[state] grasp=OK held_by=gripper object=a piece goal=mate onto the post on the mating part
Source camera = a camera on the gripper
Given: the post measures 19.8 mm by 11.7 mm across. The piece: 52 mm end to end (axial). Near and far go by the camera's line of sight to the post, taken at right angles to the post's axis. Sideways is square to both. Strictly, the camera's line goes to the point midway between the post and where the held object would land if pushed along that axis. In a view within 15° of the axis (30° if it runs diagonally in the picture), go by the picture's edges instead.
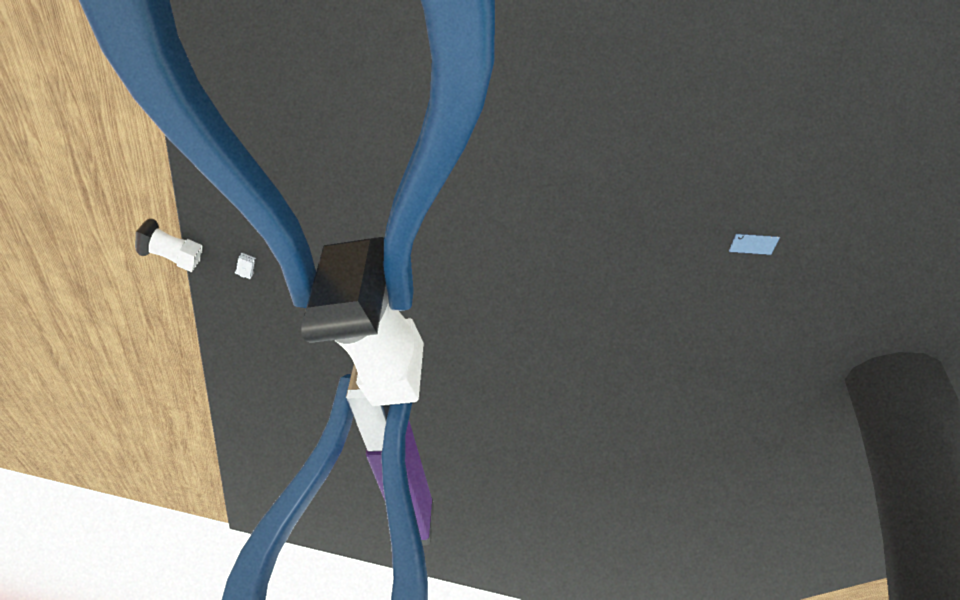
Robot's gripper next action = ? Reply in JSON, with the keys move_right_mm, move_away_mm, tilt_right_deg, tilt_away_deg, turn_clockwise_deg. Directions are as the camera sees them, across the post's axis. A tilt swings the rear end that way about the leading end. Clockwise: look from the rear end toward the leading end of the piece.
{"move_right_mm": -10.6, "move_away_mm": 8.6, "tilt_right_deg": 9, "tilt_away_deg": 4, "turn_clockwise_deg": -1}

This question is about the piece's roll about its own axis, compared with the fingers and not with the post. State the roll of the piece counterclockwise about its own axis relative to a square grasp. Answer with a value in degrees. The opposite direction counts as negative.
0.2

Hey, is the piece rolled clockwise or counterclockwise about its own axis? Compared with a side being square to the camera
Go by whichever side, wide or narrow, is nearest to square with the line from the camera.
Clockwise
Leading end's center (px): (398, 372)
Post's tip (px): (365, 371)
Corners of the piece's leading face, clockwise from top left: (380, 346), (423, 341), (418, 401), (370, 406)
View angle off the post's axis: 42.8°
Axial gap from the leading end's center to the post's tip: 4 mm
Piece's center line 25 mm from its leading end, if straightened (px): (383, 321)
